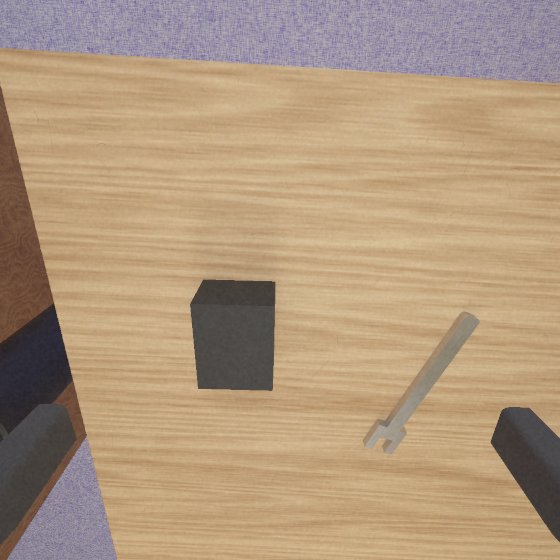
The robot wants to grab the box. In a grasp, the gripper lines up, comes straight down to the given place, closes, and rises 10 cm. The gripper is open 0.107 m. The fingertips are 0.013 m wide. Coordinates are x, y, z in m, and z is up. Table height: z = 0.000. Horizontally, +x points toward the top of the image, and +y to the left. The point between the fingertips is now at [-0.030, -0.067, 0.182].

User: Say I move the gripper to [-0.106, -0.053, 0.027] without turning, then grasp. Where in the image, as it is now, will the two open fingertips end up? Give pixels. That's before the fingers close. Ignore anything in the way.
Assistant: [195, 336] and [334, 337]

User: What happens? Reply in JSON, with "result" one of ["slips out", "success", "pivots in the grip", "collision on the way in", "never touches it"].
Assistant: {"result": "success"}
